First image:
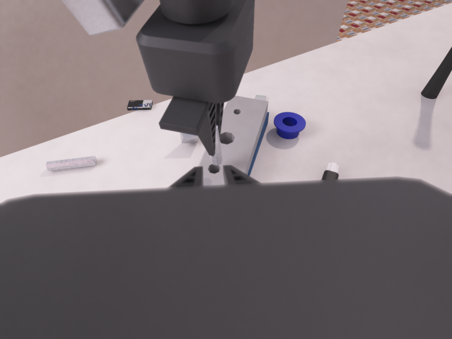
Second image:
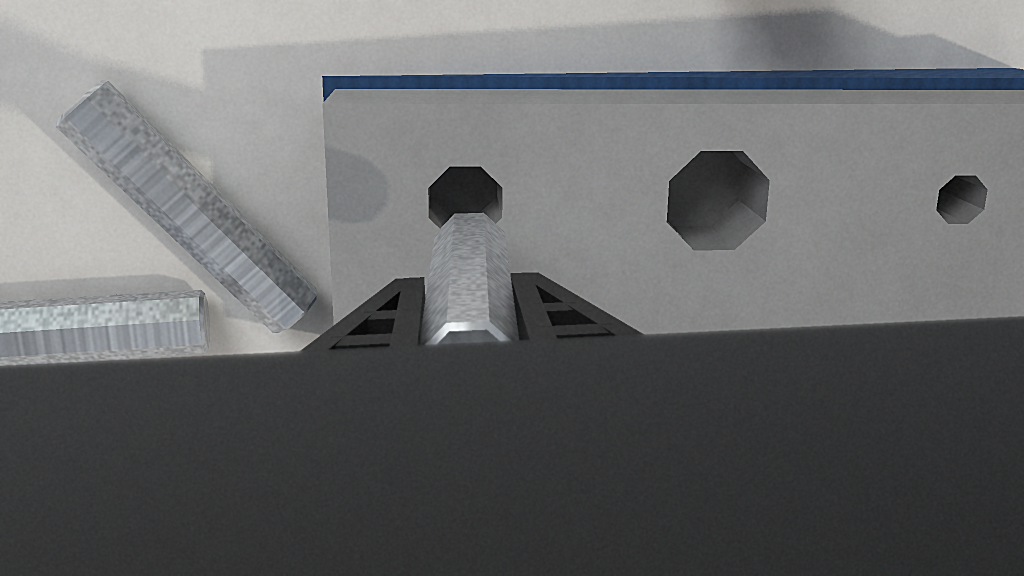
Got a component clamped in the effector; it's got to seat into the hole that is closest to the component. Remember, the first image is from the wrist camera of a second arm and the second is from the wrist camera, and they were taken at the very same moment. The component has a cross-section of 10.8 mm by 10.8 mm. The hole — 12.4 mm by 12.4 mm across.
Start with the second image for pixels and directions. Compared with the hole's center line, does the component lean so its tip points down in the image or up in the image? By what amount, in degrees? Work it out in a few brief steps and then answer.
Tip at (470,246)
30 mm back along its center line: (470,306)
If it were straight, that would be at (476,310)
The difference has a component of 4.0 px up in the image
At about 7.46 px/mm, that's 4.0 / 7.46 = 0.5 mm
Its tail end leans asin(0.5 / 30) = 1° that way, so its tip points down in the image
Answer: Down, 1 deg

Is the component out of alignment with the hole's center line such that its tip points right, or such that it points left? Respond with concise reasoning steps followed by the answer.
Tip at (470,246)
30 mm back along its center line: (470,306)
If it were straight, that would be at (476,310)
The difference has a component of 6.7 px left
At about 7.91 px/mm, that's 6.7 / 7.91 = 0.8 mm
Its tail end leans asin(0.8 / 30) = 2° that way, so its tip points right
Answer: Right

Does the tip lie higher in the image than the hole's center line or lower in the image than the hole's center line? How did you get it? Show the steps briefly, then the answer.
Tip at (470,246), hole at (465,202)
Gap along the axis ≈ 13.7 mm
Pushed straight in, it lands at (468,223)
Its miss has a component of 21.0 px down in the image
Scale that way ≈ 5.78 px/mm
Offset = 21.0 / 5.78 = 3.6 mm
Answer: Lower
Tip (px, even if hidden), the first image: (216,161)
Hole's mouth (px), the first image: (214,168)
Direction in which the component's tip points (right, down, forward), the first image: [0.07, 0.54, 0.84]
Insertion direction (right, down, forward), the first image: [0.04, 0.56, 0.83]
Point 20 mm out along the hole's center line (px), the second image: (468,234)
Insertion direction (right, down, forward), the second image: [-0.07, -0.31, 0.95]
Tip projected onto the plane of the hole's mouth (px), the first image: (217,168)

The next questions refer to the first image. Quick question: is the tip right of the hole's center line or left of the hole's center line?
Right
